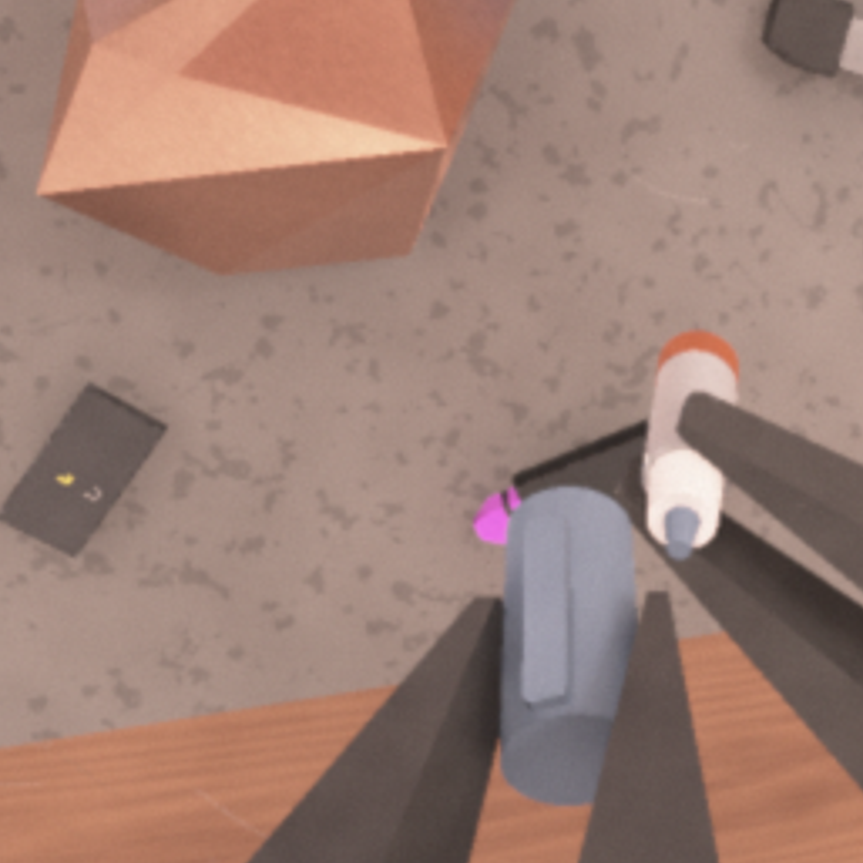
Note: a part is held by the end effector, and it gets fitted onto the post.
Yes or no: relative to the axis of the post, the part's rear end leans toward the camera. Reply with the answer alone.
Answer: No

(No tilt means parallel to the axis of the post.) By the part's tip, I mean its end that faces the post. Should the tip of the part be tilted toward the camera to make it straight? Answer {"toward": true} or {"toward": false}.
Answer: {"toward": false}

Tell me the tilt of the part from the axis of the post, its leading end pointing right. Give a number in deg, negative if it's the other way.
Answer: -8

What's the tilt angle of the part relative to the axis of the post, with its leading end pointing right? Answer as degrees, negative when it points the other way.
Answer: -8

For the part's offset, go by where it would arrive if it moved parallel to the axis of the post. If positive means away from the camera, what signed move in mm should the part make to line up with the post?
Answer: +3.7 mm

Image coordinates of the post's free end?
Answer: [678, 549]

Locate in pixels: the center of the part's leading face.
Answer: [569, 532]

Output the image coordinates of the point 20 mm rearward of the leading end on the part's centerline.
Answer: [572, 649]

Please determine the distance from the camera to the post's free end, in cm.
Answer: 18.4 cm

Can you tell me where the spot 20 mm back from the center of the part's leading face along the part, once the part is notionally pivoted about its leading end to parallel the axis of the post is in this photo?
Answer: [546, 637]

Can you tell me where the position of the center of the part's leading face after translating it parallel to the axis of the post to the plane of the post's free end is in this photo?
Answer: [574, 509]
